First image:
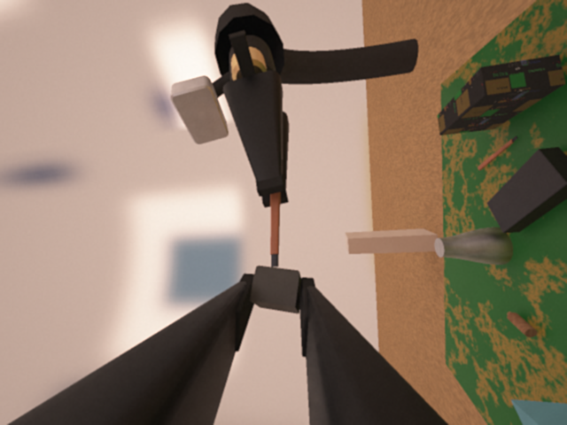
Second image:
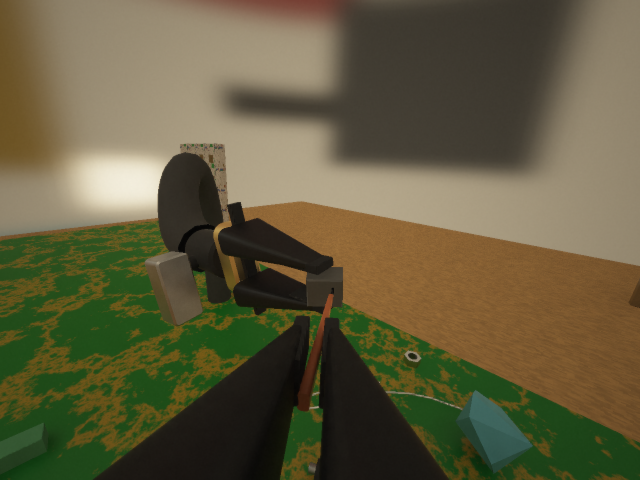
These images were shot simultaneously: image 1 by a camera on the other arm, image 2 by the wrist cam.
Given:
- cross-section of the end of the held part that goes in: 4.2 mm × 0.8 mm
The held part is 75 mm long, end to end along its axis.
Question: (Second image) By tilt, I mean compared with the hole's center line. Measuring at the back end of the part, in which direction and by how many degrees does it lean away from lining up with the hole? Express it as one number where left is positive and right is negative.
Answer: +6°
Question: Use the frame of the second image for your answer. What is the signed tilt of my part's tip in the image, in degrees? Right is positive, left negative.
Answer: 6°
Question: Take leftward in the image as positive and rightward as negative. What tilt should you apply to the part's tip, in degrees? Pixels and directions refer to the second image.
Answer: 6°
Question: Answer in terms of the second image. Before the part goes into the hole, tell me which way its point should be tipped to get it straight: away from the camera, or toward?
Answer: Toward
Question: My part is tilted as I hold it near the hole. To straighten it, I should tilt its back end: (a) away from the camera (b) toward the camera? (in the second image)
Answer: a
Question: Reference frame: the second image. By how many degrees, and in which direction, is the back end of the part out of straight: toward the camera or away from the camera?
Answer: 9°, toward the camera
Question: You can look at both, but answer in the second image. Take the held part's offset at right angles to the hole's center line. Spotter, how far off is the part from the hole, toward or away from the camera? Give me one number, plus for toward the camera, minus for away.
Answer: +2.3 mm
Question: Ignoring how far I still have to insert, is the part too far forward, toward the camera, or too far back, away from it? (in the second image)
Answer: It's too far forward.
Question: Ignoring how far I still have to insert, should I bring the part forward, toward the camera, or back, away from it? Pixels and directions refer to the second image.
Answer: I should bring it back.
